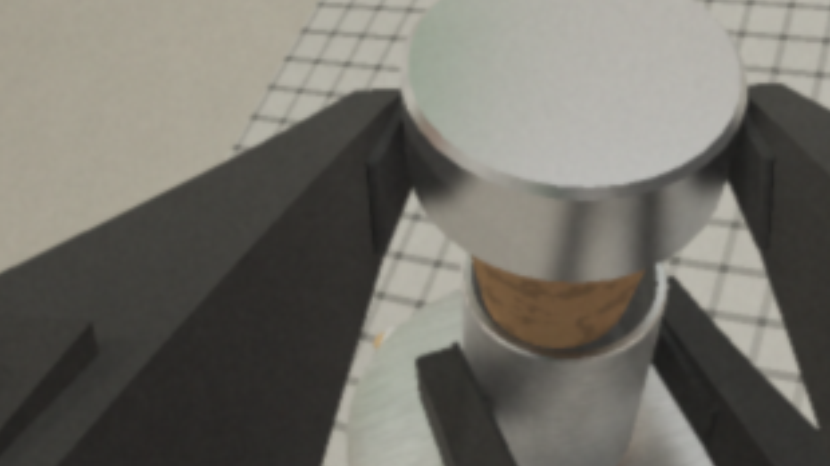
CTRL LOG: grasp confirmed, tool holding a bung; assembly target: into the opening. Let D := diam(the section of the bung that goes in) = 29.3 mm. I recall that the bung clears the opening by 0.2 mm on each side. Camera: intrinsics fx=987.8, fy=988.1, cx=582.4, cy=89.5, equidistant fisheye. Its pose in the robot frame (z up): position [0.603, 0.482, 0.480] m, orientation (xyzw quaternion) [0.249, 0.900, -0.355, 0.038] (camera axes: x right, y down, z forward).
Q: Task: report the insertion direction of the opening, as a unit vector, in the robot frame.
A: [0.35, 0.00, -0.94]
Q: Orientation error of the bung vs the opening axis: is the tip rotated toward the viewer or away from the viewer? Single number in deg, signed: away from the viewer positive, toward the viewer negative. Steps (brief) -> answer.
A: Tip at (555, 284)
30 mm back along its center line: (567, 151)
If it were straight, that would be at (569, 143)
The difference has a component of 8.1 px toward the viewer
At about 5.46 px/mm, that's 8.1 / 5.46 = 1.5 mm
Its tail end leans asin(1.5 / 30) = 3° that way, so its tip points away from the viewer
Answer: 3
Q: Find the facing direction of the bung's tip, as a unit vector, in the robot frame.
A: [0.33, -0.04, -0.94]
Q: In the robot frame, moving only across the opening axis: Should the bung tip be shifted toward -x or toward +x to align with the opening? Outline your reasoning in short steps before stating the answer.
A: Move to the right ≈ 1.3 mm, along [-0.82, 0.48, -0.31]
Move away from the viewer ≈ 5.6 mm, along [-0.45, -0.88, -0.17]
x: 1.3 × -0.82 + 5.6 × -0.45 = -3.6 mm
Answer: -x
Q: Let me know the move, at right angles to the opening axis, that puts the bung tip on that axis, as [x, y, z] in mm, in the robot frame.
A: [-3.5, -4.3, -1.3]
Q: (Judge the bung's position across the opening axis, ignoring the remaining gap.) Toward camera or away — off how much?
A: 5.6 mm toward the camera.
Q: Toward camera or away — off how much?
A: 5.6 mm toward the camera.
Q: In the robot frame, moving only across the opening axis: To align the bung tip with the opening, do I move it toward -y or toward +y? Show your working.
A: Move to the right ≈ 1.3 mm, along [-0.82, 0.48, -0.31]
Move away from the viewer ≈ 5.6 mm, along [-0.45, -0.88, -0.17]
y: 1.3 × 0.48 + 5.6 × -0.88 = -4.3 mm
Answer: -y
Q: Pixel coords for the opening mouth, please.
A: (564, 274)
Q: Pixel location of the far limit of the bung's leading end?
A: (561, 227)
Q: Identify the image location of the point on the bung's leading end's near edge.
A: (549, 347)
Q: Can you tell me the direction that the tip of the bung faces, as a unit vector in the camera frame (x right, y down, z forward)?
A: [-0.07, 0.72, 0.69]
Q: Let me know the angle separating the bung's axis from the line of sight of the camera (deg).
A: 35 degrees
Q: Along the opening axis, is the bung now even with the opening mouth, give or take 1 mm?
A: no
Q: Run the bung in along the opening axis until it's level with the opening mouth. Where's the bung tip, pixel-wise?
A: (554, 301)
